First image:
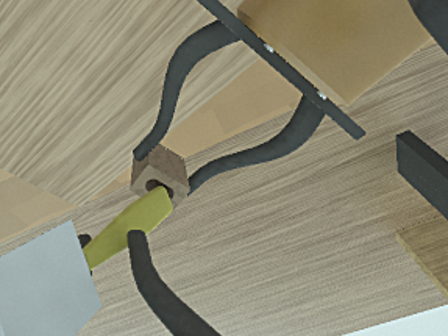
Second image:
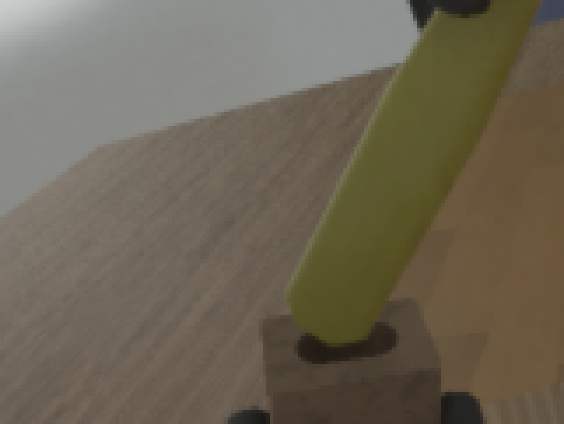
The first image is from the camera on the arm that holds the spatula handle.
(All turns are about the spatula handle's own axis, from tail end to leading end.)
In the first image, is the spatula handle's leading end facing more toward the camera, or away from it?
Away
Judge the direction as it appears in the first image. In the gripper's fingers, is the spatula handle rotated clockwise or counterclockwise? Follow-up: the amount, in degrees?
Counterclockwise, 19°
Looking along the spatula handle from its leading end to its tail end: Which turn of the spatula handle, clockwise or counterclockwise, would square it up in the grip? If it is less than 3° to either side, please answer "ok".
Counterclockwise
